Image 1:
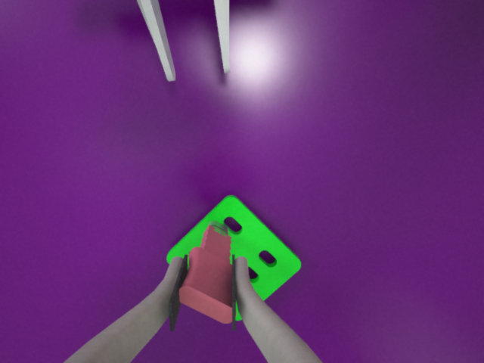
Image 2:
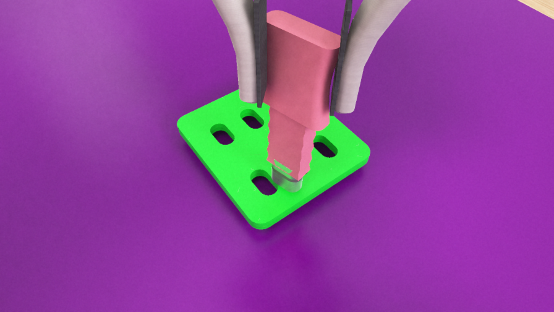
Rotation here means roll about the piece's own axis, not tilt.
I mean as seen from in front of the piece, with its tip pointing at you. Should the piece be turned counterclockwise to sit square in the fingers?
No
